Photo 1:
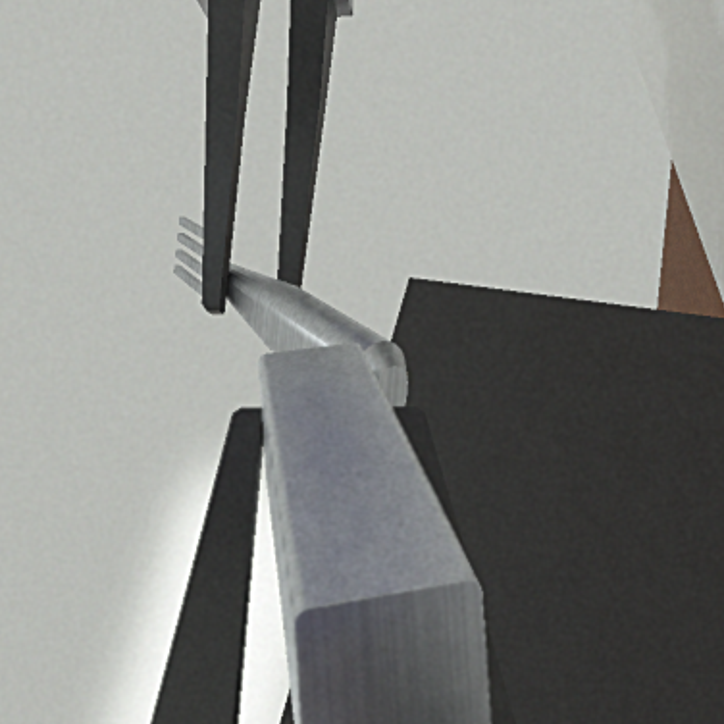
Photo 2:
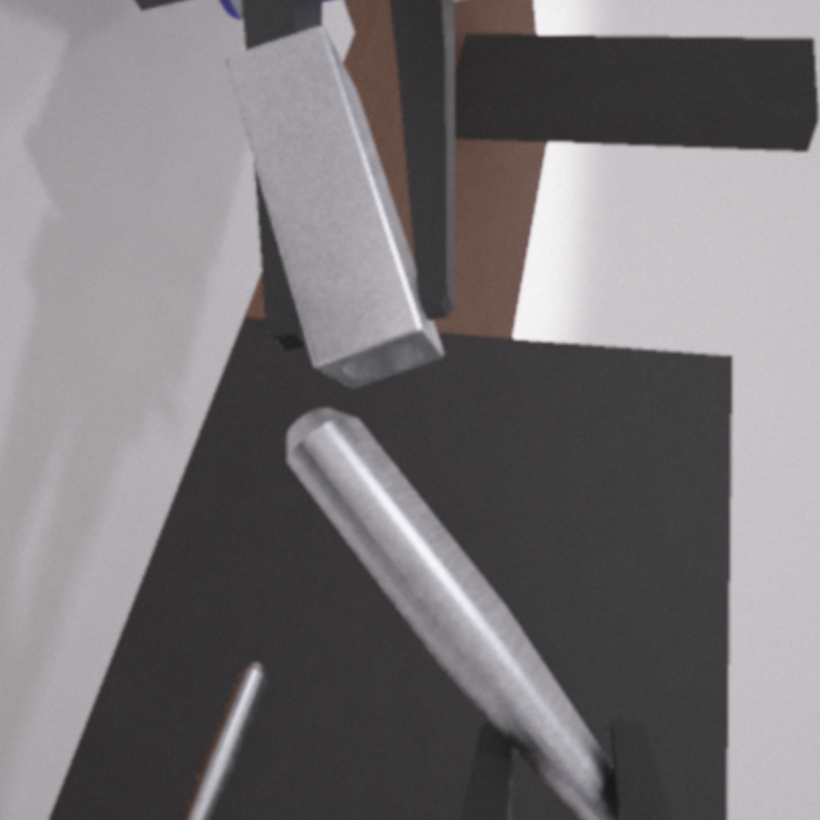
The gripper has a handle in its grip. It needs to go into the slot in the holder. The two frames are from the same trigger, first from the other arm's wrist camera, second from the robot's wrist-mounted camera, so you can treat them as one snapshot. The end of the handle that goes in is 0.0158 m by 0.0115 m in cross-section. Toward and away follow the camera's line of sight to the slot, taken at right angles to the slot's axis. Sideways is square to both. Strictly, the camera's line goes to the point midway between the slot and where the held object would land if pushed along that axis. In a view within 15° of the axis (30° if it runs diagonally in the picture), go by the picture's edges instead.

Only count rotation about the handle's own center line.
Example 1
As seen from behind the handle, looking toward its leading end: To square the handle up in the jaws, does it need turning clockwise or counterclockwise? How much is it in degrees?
Clockwise, 11°
